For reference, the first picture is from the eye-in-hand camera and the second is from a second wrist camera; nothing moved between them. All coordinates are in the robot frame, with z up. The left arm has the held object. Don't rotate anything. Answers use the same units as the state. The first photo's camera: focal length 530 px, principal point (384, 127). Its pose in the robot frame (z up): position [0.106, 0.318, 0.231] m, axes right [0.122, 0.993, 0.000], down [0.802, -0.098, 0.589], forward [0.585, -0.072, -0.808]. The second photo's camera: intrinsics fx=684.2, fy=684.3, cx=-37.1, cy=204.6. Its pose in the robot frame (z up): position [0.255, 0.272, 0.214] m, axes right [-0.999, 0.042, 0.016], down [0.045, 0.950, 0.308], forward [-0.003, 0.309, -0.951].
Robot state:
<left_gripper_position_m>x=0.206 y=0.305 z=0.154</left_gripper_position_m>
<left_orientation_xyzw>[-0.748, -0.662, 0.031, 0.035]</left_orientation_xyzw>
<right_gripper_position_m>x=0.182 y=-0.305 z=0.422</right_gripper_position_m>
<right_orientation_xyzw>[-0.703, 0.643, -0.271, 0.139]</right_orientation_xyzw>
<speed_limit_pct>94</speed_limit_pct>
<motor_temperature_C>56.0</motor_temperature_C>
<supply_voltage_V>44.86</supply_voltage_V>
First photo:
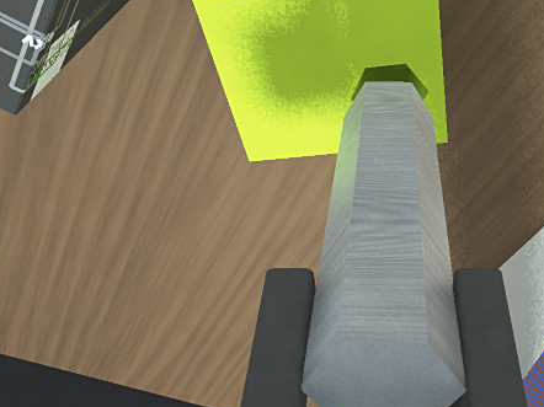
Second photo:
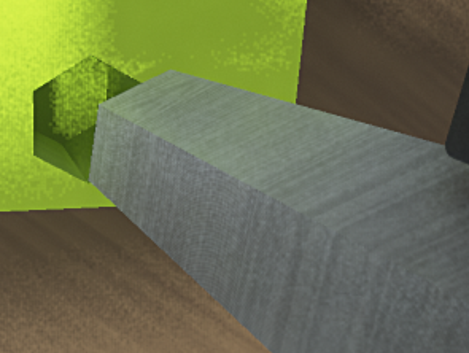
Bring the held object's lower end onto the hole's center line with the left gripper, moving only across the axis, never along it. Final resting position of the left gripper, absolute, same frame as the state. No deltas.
x=0.215 y=0.305 z=0.154
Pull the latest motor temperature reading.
56.0 C
